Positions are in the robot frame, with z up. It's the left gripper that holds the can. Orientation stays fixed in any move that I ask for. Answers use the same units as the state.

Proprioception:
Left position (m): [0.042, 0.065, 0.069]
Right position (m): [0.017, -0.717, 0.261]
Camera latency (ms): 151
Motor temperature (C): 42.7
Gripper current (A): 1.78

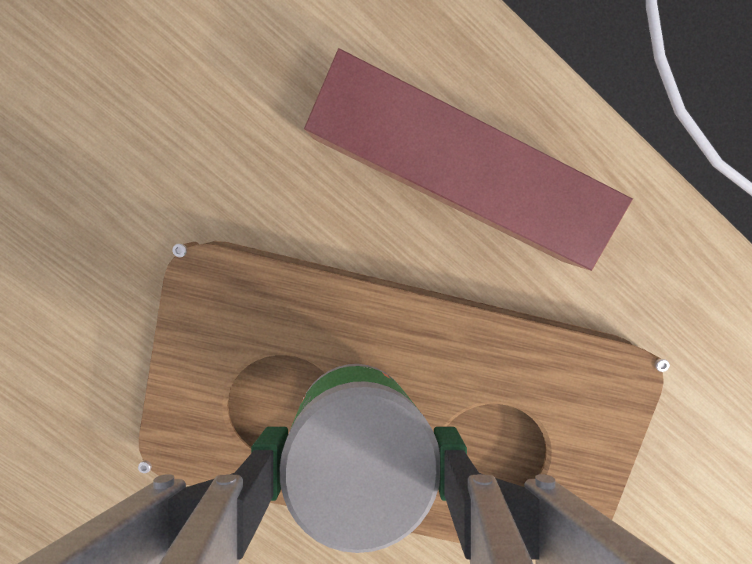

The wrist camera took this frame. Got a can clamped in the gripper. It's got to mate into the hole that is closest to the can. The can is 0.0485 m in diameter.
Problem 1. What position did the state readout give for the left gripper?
[0.042, 0.065, 0.069]
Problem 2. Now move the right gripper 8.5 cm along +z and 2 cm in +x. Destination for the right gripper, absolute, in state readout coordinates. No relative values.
[0.037, -0.717, 0.346]
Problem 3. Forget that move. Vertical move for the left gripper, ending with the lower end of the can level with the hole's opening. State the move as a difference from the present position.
[0.000, 0.000, -0.014]
